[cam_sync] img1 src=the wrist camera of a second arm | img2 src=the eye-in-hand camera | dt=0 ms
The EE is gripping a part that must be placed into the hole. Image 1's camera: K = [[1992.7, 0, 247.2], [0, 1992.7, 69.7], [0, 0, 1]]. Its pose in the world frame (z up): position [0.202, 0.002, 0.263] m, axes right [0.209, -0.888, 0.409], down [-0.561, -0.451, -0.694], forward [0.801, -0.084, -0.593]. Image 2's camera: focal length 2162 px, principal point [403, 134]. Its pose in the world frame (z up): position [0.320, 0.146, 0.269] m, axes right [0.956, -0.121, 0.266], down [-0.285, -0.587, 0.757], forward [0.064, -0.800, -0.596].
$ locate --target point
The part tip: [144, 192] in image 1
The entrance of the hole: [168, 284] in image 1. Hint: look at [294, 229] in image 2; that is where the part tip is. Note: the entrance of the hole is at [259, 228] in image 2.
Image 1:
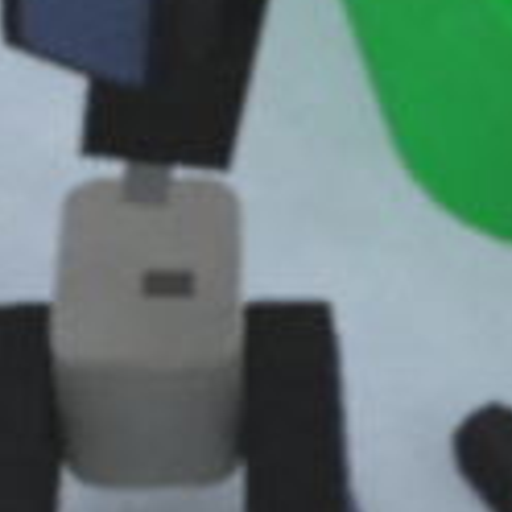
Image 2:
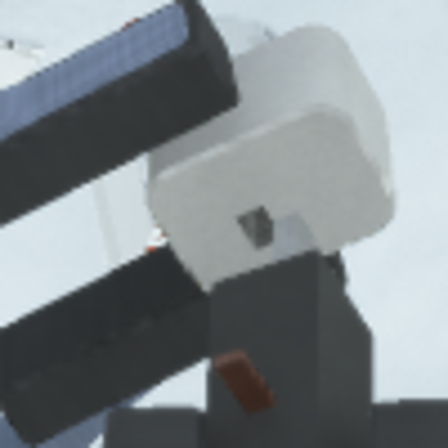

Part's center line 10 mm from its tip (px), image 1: [158, 113]
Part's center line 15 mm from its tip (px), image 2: [293, 353]
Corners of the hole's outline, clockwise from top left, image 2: [235, 217], [262, 205], [283, 238], [255, 250]
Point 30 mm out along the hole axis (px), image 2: [263, 432]
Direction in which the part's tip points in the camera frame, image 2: [-0.03, -0.65, 0.76]
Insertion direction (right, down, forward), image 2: [-0.07, -0.50, 0.86]
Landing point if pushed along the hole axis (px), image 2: [293, 193]
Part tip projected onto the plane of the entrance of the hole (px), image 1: [146, 243]

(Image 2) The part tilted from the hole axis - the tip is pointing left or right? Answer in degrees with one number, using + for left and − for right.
-2

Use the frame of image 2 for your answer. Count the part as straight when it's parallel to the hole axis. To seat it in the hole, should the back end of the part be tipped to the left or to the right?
right

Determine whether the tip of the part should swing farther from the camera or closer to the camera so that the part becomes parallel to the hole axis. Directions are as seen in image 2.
Farther

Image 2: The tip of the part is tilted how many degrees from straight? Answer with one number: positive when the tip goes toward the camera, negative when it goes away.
+11°

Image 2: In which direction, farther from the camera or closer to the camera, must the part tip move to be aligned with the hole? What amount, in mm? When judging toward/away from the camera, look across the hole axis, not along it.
4 mm farther

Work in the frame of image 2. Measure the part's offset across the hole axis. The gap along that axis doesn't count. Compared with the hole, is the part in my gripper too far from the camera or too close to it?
It's too close to the camera.

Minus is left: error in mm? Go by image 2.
3 mm

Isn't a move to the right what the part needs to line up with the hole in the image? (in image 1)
Yes
